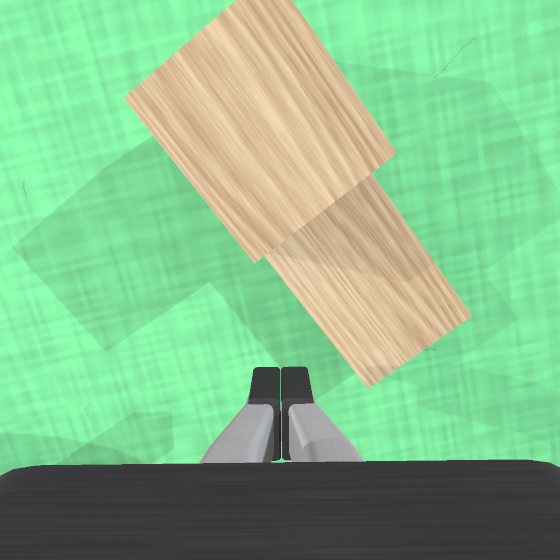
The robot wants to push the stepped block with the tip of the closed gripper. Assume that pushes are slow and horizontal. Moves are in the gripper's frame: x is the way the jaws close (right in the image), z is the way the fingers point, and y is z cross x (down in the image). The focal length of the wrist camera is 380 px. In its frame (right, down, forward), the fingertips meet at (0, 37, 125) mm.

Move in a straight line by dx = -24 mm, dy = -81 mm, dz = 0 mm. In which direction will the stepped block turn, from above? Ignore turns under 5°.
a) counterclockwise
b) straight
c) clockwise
c
